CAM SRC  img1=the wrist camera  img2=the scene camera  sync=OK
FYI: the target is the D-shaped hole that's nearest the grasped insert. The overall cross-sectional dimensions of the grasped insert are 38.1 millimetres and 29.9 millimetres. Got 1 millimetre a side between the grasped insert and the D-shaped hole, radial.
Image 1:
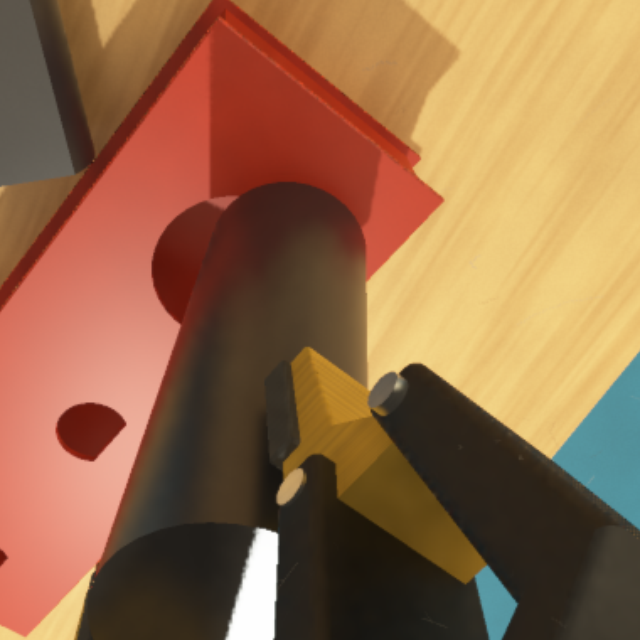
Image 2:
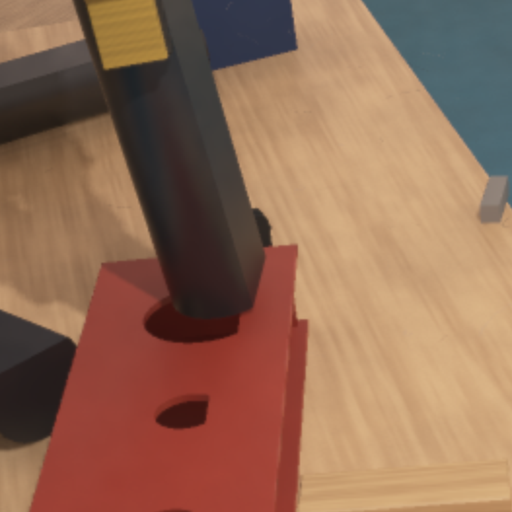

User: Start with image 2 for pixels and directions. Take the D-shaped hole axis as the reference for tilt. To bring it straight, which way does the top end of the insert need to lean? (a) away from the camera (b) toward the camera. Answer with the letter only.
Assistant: a
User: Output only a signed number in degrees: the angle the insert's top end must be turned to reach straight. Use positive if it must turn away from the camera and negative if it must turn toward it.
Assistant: 4
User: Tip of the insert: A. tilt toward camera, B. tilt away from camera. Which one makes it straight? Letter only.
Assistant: A
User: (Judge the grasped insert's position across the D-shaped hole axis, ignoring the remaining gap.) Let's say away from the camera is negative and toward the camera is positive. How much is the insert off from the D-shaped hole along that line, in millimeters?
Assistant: -11 mm
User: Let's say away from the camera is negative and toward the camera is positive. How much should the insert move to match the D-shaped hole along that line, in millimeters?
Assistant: +11 mm
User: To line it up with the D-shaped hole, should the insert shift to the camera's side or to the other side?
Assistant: the camera's side
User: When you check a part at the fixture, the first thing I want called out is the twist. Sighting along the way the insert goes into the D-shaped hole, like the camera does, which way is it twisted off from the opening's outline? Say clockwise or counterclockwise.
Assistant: clockwise
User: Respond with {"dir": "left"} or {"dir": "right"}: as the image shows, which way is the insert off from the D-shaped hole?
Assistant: {"dir": "right"}
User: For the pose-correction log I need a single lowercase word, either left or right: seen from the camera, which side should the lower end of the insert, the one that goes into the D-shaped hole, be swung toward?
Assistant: left
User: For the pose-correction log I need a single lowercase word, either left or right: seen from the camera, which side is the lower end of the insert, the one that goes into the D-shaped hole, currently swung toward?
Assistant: right
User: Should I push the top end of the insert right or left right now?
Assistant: Right
